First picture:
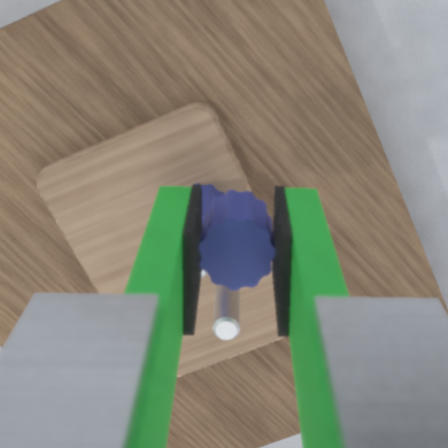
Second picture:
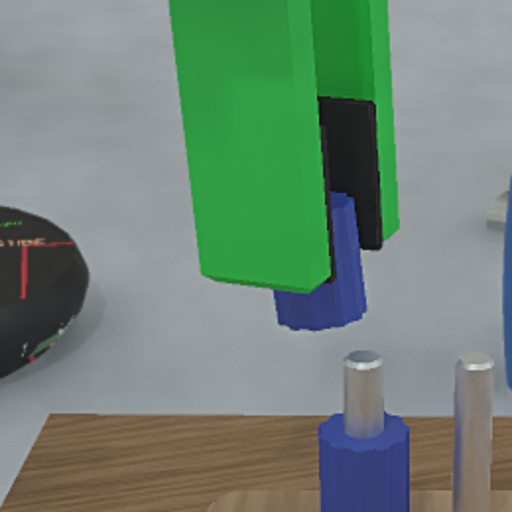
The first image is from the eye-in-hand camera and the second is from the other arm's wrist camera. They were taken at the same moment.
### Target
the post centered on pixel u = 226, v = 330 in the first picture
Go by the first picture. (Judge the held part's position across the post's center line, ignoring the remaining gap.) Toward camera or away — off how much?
28.6 mm toward the camera.
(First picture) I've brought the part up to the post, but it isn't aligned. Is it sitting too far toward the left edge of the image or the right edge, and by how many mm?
The right edge, 1.7 mm
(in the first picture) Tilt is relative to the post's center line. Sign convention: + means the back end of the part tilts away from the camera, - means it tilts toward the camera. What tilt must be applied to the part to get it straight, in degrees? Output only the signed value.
+7
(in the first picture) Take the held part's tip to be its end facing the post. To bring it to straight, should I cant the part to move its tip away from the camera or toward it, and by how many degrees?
Tip toward the camera, 7°
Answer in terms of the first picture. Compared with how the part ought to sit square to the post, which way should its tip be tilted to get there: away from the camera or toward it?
Toward it
